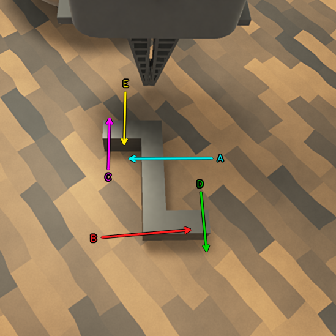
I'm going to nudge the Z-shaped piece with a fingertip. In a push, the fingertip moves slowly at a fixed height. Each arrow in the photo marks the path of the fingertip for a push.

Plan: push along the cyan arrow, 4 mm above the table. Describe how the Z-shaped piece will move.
It slides, and turns counterclockwise by about 35° (seen from above).
